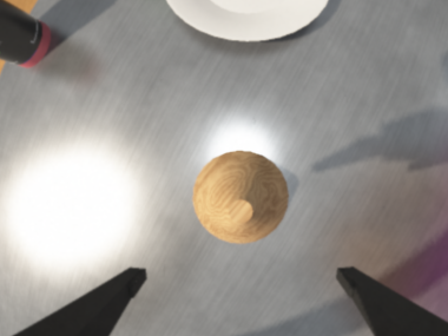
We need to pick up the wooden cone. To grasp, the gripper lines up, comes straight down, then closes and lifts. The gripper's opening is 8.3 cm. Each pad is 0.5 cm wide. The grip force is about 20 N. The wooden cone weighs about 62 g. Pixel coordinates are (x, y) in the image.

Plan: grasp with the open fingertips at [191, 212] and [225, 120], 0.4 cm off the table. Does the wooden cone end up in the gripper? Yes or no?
No
